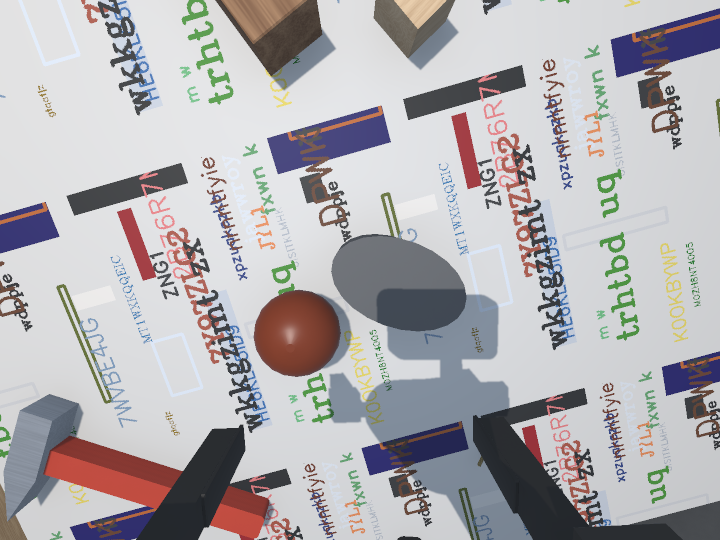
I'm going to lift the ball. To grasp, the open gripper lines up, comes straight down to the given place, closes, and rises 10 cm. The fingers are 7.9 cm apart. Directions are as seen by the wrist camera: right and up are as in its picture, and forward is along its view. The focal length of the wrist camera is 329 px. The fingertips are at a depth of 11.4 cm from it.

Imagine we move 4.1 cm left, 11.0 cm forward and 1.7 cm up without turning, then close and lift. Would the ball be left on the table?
No.

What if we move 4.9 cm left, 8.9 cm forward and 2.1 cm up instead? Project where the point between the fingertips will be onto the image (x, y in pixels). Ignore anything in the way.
(280, 326)

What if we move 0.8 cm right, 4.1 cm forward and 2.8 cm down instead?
(376, 448)

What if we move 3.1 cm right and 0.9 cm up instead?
(450, 407)

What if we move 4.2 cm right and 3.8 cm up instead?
(479, 323)

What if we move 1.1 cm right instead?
(390, 432)

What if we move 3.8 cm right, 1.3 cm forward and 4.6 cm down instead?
(458, 535)

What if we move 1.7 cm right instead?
(407, 432)

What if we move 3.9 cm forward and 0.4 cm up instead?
(359, 382)
